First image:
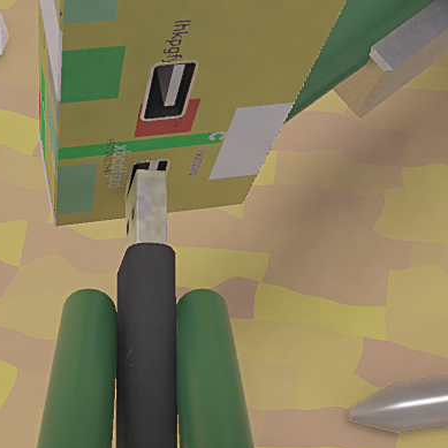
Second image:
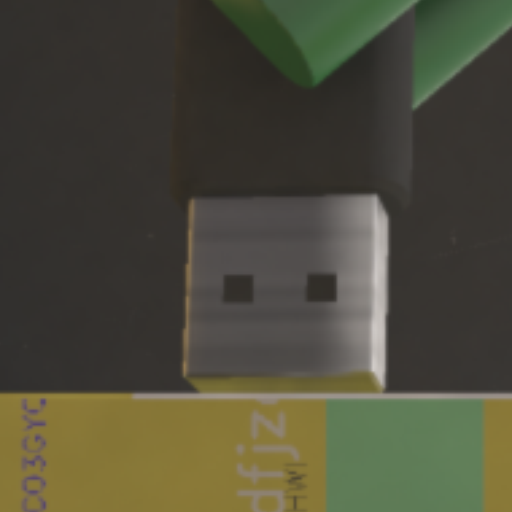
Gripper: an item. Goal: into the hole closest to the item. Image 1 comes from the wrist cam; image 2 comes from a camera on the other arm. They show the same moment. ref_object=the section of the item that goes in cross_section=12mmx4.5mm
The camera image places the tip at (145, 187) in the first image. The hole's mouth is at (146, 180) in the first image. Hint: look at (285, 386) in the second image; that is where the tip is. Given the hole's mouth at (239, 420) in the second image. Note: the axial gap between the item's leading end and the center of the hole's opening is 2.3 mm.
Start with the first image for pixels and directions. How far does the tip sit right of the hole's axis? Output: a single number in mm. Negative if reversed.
-0.4
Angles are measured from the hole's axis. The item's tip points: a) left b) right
b
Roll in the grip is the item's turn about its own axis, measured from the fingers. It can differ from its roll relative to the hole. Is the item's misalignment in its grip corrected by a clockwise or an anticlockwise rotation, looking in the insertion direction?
Anticlockwise
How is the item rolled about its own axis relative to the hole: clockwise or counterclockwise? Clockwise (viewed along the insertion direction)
clockwise
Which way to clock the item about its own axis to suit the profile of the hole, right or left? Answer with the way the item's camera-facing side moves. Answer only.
left
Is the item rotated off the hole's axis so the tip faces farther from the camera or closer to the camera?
farther
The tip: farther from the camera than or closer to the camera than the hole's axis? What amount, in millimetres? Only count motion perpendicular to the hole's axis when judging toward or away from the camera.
closer, 2.8 mm
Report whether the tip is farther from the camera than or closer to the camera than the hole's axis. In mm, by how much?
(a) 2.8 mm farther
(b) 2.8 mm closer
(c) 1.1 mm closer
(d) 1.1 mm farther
b
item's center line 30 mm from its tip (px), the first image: (145, 378)
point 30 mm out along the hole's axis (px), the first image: (182, 364)
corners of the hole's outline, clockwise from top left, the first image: (133, 163), (168, 159), (157, 196), (126, 200)
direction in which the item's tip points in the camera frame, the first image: [-0.01, -0.96, 0.27]
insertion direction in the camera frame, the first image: [-0.19, -0.95, 0.24]
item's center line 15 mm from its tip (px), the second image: (292, 161)
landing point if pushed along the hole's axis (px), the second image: (285, 422)
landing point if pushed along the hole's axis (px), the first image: (142, 173)
